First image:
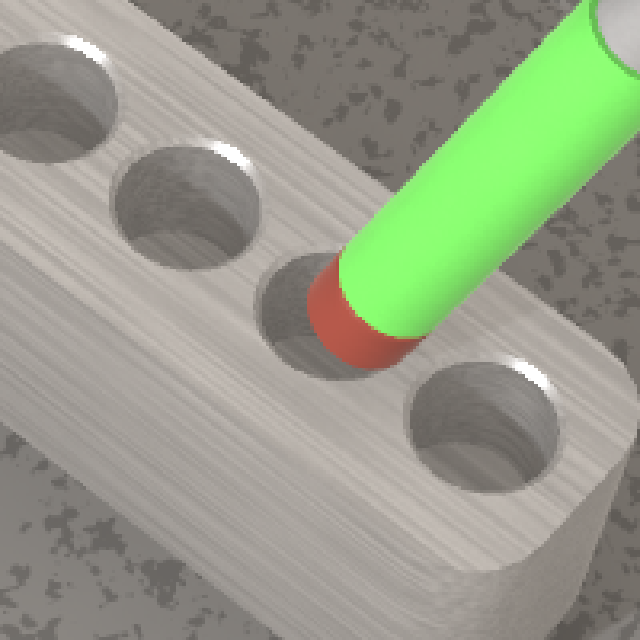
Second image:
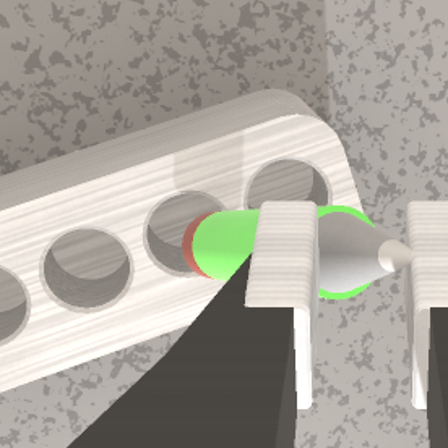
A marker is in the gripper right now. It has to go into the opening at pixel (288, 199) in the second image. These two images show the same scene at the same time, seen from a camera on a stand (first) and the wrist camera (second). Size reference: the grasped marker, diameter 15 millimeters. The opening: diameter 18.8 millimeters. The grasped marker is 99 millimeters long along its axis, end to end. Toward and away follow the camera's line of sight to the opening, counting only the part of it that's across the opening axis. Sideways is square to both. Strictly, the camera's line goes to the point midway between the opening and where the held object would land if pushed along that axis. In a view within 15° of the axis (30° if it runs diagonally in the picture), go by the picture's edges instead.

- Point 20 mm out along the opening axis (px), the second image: (302, 222)
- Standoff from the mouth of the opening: 5.9 mm
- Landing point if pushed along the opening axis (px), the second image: (212, 237)
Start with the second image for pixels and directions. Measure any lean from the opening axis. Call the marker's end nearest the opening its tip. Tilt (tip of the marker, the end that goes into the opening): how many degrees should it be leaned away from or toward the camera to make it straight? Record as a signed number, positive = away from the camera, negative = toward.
-10°
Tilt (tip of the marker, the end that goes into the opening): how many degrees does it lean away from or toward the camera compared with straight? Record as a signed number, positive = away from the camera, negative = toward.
10°
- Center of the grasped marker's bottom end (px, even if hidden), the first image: (357, 319)
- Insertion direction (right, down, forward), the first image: [-0.04, 0.53, 0.85]
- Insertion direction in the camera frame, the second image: [-0.21, -0.24, 0.95]
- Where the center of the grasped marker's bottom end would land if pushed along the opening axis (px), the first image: (351, 344)
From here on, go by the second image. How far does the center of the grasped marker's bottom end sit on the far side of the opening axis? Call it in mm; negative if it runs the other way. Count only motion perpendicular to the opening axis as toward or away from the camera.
1.4
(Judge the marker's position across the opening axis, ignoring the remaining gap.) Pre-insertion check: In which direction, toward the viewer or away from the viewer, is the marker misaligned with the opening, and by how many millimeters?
Away from the viewer, 1.4 mm
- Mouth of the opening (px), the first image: (485, 421)
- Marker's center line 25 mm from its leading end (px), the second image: (247, 246)
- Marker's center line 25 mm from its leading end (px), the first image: (450, 226)
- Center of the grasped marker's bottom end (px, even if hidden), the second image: (214, 244)
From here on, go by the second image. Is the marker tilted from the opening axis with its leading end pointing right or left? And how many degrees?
16° left
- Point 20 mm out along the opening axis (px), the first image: (511, 338)
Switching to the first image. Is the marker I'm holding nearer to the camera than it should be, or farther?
It's farther than it should be.
